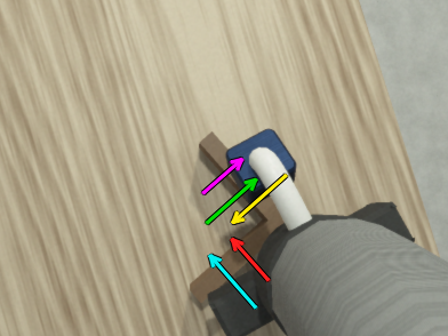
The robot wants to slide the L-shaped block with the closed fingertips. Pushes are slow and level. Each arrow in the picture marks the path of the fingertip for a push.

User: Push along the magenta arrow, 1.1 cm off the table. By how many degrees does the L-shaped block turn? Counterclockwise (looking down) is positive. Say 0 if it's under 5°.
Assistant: -21
